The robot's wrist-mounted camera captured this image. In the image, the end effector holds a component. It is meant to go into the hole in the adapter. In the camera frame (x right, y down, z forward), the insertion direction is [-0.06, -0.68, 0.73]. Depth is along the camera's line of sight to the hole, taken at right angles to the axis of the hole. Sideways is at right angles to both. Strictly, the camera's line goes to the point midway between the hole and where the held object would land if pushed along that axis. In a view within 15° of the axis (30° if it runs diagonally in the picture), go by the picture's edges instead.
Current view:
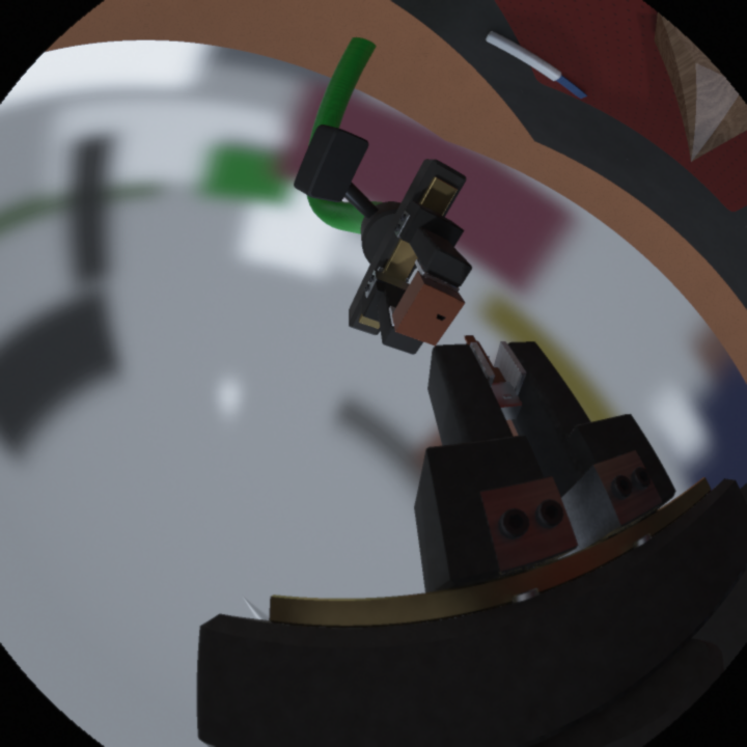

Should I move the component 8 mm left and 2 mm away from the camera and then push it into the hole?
No. Tilt the component's rear end 2.3 deg away from the camera, pivoting on its tip. Turn it 26.4 deg clockwise, as seen from its rear end. Then make that move, and slide it straight in.
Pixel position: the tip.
(468, 337)
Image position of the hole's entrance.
(440, 317)
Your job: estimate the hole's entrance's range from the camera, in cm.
14.4 cm
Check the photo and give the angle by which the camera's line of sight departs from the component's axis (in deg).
39.0
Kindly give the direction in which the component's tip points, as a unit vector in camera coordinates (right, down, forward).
[-0.06, -0.64, 0.76]
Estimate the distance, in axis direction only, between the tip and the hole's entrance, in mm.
25
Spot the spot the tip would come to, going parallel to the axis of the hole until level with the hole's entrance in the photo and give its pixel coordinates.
(452, 307)
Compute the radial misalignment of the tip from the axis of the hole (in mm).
8
